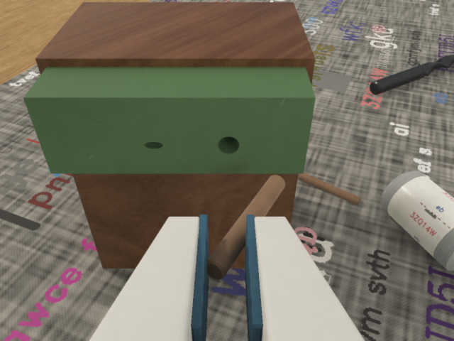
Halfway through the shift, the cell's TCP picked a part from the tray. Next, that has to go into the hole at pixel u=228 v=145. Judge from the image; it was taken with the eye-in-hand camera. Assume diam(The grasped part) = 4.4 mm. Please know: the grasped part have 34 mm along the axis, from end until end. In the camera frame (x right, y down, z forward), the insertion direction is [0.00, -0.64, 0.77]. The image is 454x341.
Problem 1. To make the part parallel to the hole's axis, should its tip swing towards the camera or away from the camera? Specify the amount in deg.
12° towards
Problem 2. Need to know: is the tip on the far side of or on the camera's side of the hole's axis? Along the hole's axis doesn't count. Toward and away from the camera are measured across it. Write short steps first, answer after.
Tip at (277, 181), hole at (228, 145)
Gap along the axis ≈ 14.9 mm
Pushed straight in, it lands at (272, 145)
Its miss has a component of 3.8 px away from the camera
Scale that way ≈ 2.94 px/mm
Offset = 3.8 / 2.94 = 1.3 mm
Answer: far side
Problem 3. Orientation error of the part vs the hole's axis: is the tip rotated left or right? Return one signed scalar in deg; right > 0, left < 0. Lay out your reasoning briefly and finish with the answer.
Tip at (277, 181)
30 mm back along its center line: (222, 258)
If it were straight, that would be at (292, 287)
The difference has a component of 67.7 px left
At about 5.3 px/mm, that's 67.7 / 5.3 = 12.8 mm
Its rear end leans asin(12.8 / 30) = 25° that way, so its tip points right
Answer: +25
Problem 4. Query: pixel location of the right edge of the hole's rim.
(239, 144)
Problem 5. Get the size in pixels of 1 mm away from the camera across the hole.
3.0
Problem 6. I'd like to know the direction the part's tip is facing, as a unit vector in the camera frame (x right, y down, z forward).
[0.44, -0.46, 0.77]
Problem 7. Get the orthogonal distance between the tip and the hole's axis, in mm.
11.9
